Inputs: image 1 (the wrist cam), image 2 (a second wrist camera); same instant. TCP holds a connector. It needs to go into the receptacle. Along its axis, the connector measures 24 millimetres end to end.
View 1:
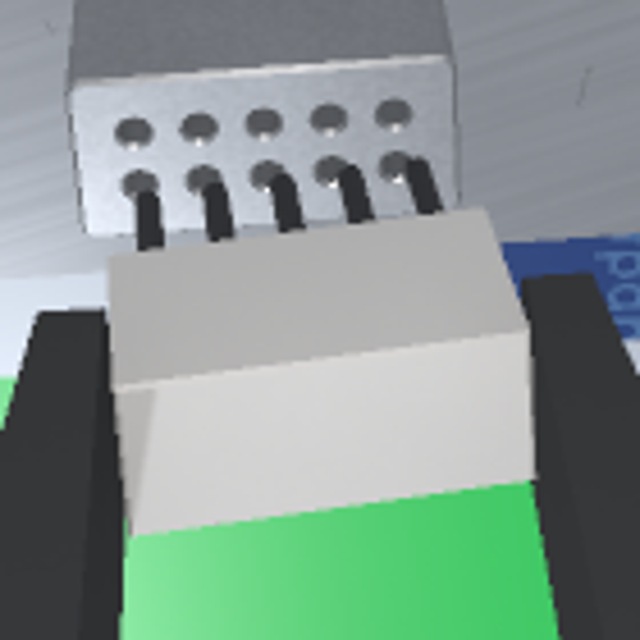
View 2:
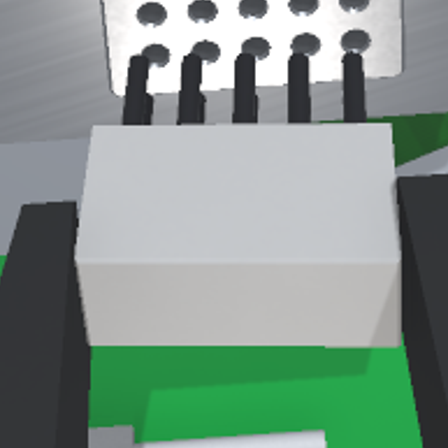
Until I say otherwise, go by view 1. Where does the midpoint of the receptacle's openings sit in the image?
(266, 150)
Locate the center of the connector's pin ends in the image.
(285, 215)
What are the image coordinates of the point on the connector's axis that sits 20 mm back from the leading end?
(320, 391)
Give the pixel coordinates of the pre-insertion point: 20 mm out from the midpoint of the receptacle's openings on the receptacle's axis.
(274, 341)
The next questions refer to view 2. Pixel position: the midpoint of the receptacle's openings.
(254, 28)
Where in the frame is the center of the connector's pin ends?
(246, 79)
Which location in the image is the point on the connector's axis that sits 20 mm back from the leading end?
(241, 259)
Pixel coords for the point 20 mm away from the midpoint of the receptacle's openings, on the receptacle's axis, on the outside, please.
(268, 170)
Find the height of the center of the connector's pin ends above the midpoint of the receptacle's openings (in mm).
8 mm
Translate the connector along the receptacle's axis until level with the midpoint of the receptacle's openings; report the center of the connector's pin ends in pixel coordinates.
(242, 29)
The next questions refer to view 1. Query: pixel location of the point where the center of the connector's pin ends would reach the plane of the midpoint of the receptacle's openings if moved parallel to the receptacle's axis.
(281, 148)
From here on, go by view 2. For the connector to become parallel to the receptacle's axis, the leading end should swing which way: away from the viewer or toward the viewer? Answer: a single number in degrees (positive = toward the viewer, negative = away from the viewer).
-7.3
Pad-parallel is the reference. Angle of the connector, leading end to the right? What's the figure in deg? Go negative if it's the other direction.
4.9
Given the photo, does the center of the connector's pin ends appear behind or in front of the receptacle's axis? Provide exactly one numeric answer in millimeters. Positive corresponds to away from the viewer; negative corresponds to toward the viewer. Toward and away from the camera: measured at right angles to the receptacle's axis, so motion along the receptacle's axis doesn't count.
0
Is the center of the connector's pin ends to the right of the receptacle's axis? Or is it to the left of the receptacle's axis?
left
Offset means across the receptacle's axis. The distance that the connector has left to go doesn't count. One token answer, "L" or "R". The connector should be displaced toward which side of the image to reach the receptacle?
R
